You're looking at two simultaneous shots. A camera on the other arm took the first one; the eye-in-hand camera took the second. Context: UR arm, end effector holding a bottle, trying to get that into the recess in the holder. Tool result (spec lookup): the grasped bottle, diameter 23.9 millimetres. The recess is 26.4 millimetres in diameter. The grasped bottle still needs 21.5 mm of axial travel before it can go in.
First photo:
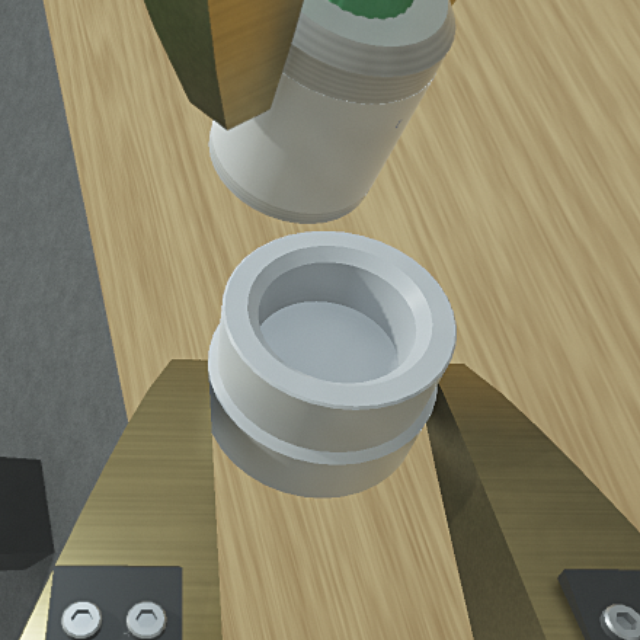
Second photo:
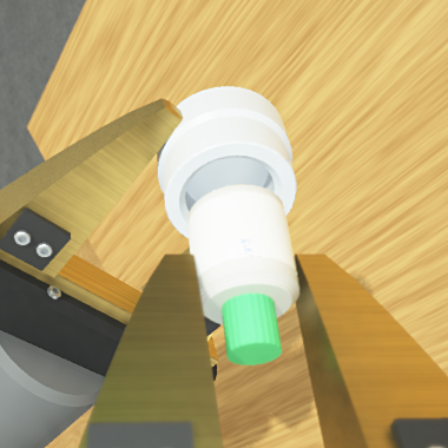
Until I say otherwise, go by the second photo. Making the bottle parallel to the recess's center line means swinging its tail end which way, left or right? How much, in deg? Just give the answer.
right, 3°
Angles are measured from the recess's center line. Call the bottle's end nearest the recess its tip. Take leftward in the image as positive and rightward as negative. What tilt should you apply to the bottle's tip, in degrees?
3°
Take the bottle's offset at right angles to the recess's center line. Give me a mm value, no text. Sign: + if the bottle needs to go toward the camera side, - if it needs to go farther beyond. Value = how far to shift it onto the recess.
-14
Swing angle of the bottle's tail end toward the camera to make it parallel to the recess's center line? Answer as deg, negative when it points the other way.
+11
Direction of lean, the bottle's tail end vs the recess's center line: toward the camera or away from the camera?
away
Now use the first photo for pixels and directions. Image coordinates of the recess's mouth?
(339, 311)
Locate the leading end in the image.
(287, 166)
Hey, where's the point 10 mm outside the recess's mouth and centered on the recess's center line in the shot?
(353, 266)
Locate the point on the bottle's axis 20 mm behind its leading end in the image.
(337, 42)
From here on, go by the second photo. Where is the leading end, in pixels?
(234, 210)
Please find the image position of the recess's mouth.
(230, 199)
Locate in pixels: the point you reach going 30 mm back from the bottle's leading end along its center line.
(249, 315)
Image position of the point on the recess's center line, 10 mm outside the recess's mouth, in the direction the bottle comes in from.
(234, 221)
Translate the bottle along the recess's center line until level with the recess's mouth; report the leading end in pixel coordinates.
(224, 160)
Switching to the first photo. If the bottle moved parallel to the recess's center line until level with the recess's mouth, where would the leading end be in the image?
(268, 273)
